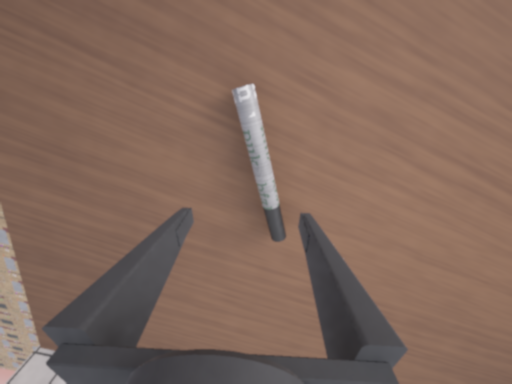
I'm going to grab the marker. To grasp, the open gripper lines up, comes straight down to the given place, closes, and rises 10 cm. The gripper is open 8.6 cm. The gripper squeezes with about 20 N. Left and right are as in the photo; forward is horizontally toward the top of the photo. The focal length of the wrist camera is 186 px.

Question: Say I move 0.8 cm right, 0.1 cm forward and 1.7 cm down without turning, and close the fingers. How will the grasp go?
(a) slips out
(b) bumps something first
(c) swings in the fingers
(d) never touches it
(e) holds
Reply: d

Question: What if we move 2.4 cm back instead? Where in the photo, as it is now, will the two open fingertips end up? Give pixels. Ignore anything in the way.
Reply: [197, 238] and [296, 242]

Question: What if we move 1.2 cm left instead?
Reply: [178, 214] and [284, 219]

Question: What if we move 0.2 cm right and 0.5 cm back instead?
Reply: [196, 219] and [301, 224]
